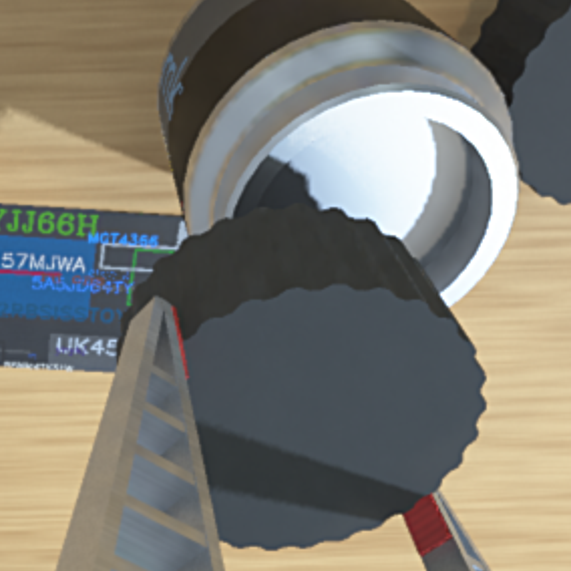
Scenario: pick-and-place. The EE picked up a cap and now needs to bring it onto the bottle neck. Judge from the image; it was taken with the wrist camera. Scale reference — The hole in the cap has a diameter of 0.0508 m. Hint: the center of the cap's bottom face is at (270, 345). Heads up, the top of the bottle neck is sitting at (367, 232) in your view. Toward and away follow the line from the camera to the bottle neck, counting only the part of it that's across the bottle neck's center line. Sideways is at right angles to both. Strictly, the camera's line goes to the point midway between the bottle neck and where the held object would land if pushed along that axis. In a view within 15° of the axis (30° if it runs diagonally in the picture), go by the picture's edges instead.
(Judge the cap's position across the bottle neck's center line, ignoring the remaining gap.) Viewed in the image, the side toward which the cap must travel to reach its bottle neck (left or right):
Right
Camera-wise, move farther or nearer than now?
Nearer
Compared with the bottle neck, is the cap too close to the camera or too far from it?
Too far
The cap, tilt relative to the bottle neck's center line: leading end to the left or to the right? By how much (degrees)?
0°
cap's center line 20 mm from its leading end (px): (295, 419)
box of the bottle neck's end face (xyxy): [227, 92, 514, 344]
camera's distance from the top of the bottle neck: 15.3 cm
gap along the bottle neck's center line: 8.5 mm
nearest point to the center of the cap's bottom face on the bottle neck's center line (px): (383, 257)
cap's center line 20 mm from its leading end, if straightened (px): (295, 419)
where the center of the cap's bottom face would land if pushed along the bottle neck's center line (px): (261, 318)
